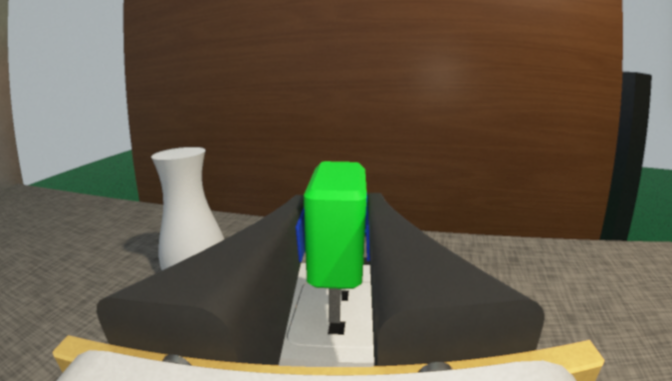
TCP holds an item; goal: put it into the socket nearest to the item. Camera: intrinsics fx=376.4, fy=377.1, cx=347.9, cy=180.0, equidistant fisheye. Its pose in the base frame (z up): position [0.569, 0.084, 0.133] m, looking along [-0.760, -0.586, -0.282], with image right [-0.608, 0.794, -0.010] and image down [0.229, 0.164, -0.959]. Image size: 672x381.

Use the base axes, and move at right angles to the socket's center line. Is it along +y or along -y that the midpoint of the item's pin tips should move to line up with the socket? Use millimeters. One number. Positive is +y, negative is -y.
-3.0
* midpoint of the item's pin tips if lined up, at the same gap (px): (338, 292)
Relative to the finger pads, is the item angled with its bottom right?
no
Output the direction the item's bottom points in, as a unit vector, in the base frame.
[0.02, -0.03, -1.00]
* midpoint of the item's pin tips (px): (336, 300)
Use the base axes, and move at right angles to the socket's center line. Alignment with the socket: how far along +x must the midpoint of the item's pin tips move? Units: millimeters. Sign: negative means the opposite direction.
-5.1
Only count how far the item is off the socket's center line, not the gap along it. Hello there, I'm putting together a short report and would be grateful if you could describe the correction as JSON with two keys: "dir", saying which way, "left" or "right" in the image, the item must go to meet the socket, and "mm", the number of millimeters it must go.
{"dir": "right", "mm": 0.9}
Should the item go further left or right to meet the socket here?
right
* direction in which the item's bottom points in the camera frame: [-0.02, 0.96, 0.28]
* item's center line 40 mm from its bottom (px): (337, 198)
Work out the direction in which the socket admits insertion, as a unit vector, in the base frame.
[0.00, 0.00, -1.00]
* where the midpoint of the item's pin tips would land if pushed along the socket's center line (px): (337, 319)
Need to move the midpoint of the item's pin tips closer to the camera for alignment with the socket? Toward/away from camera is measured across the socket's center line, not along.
no
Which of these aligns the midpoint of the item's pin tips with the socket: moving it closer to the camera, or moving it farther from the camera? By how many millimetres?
farther, 5.8 mm
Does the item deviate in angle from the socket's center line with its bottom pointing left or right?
left
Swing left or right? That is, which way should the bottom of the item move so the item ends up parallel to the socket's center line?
right
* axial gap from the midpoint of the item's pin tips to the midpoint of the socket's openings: 8.9 mm
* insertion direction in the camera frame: [0.01, 0.96, 0.28]
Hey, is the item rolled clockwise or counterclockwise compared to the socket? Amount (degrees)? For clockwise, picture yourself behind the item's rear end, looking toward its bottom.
counterclockwise, 2°
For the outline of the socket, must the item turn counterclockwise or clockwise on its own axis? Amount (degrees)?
clockwise, 2°
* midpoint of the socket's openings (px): (339, 310)
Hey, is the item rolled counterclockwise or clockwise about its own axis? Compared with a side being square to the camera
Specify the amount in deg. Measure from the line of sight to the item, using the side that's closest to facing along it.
clockwise, 3°
